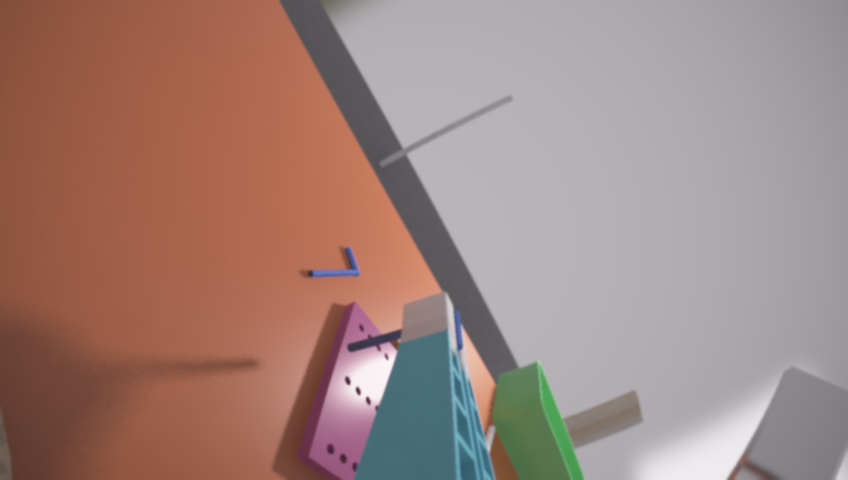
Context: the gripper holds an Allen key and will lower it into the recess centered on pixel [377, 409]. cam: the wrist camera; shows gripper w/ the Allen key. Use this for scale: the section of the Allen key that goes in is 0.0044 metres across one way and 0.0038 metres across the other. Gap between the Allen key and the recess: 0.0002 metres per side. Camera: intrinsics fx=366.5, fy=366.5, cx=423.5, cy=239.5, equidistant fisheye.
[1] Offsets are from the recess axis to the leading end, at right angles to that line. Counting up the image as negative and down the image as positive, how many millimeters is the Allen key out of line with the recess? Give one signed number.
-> -33.1 mm
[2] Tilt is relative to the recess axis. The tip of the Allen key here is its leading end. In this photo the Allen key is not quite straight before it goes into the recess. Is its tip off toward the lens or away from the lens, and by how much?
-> Toward the lens, 7°
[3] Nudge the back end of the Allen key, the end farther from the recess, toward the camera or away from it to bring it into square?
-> Toward the camera
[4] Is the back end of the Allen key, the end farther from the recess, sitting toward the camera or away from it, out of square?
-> Away from it
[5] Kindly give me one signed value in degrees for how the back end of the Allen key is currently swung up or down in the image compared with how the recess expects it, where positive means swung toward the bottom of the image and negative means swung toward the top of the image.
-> +3°
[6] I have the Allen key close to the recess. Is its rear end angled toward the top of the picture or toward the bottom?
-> Bottom
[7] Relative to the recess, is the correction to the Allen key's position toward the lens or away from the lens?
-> Away from the lens
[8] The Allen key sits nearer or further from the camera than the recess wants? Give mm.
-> Nearer, 27.4 mm.
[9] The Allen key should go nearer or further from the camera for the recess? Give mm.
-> Further, 27.4 mm.
